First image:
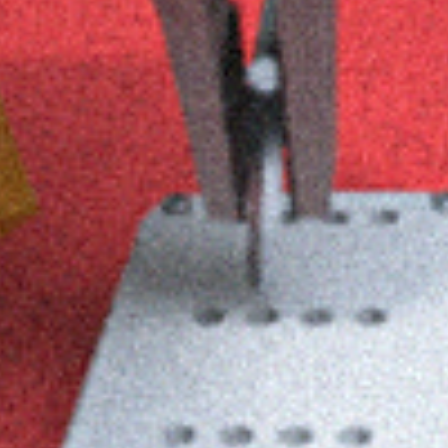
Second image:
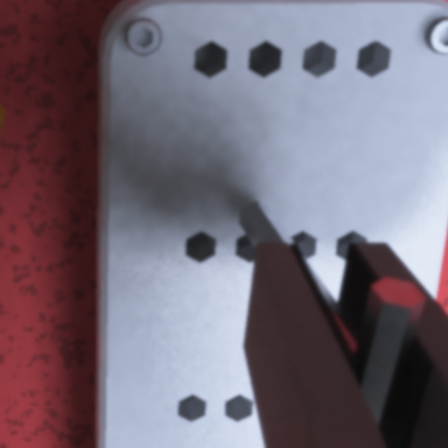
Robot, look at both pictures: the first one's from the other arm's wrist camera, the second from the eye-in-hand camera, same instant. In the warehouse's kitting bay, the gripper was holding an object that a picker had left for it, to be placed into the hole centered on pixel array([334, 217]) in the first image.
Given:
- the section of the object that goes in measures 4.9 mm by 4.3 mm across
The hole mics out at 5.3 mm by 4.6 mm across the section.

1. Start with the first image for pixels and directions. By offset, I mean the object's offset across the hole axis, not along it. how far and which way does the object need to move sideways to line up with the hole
11.4 mm right
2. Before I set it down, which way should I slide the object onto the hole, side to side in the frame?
Right
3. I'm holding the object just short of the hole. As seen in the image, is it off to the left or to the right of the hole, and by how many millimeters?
To the left, 11.4 mm
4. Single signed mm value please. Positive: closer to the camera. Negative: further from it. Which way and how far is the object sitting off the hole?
21.0
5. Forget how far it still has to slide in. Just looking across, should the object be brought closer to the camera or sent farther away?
farther away
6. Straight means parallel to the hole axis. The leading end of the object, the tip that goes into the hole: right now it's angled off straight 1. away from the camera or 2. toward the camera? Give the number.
1
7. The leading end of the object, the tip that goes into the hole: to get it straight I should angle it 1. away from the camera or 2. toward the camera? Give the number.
2
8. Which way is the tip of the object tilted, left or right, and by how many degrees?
Left, 6 degrees
